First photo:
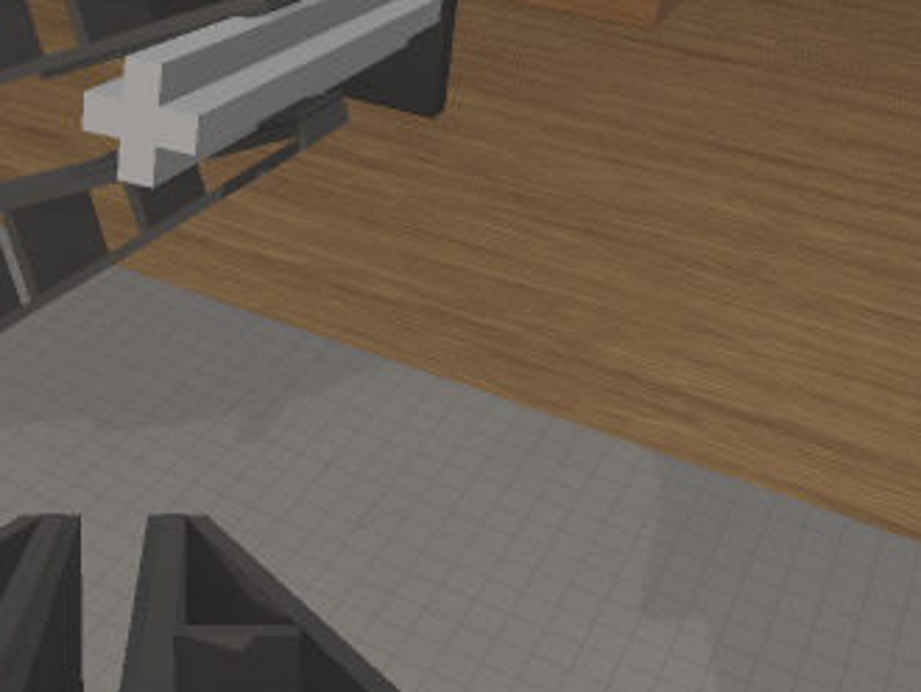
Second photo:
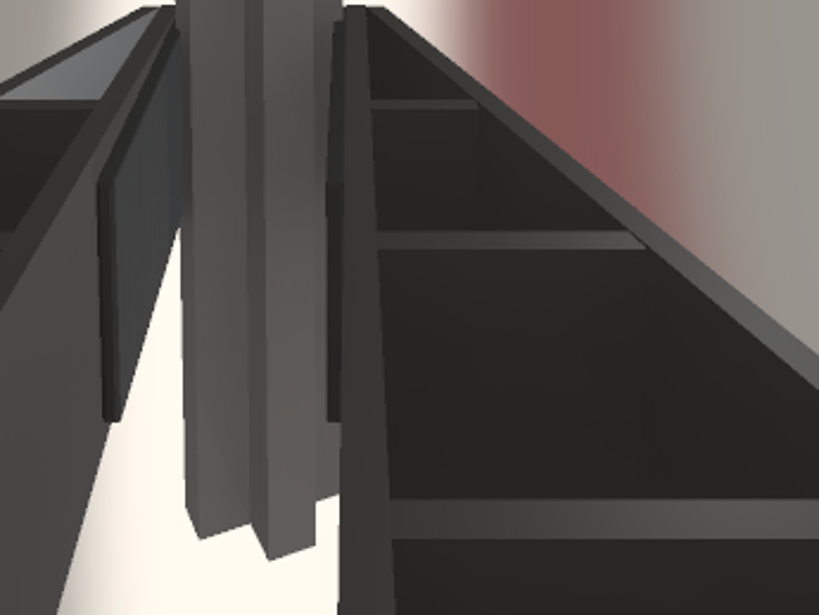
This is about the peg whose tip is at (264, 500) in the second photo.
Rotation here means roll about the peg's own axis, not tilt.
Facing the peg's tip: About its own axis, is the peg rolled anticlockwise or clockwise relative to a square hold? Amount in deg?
24° clockwise

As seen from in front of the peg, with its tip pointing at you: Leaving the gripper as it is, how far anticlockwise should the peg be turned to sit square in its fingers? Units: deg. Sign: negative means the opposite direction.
24

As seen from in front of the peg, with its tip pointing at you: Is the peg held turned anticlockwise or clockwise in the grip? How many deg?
24° clockwise
